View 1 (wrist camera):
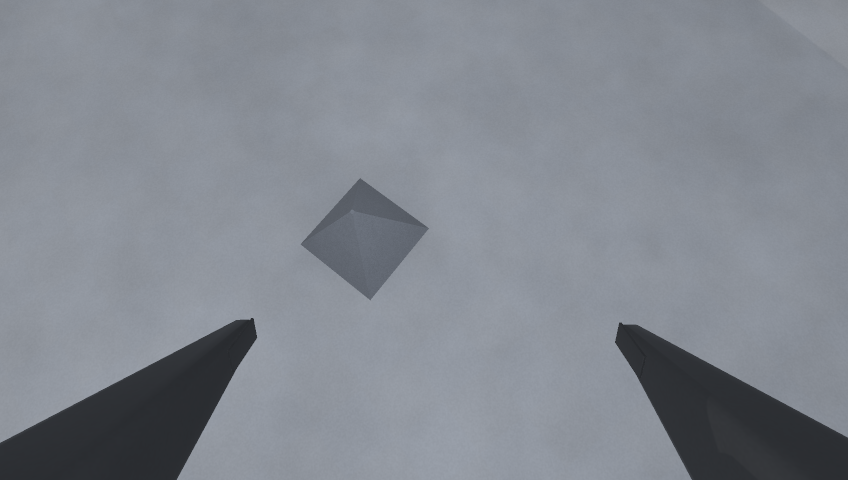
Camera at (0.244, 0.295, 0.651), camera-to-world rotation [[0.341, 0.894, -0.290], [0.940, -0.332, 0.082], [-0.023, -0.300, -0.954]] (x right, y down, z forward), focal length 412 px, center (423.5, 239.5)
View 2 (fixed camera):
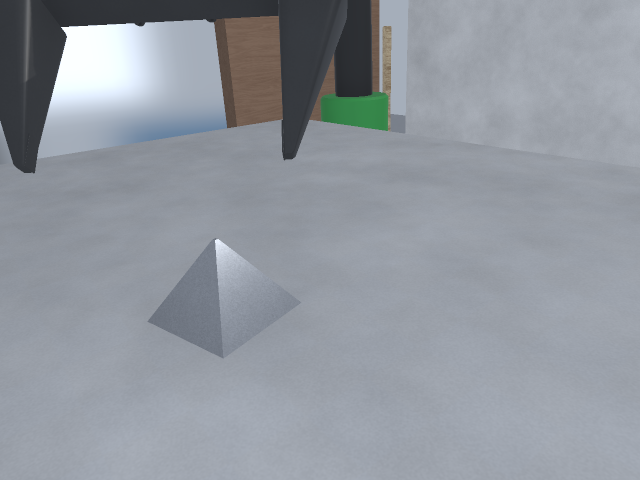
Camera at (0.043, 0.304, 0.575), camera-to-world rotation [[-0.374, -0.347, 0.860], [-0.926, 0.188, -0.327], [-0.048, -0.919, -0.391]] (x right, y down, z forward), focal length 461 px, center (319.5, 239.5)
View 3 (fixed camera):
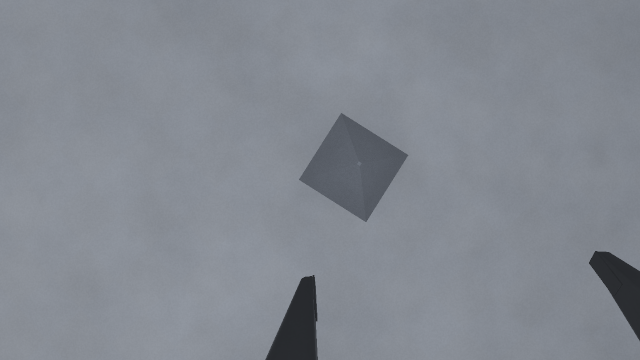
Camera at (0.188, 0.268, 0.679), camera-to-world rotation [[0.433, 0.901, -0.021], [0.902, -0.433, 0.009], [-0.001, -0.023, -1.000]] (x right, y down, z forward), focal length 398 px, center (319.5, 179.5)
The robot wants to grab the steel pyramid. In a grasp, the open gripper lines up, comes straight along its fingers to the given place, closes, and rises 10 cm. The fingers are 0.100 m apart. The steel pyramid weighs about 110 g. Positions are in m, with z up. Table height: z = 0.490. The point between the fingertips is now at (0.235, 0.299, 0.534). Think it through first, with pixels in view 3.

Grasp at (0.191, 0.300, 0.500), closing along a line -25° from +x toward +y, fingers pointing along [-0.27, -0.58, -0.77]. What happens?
Open fingertips: (385, 54) and (389, 277)
Their height above the table: 0.010 m
Way in: clear.
The fingers overlap it by 0.002 m from their tips.
They meet a corner or a slope.
That's too steep for friction to hold.
Answer: It slips out of the fingers as they lift.
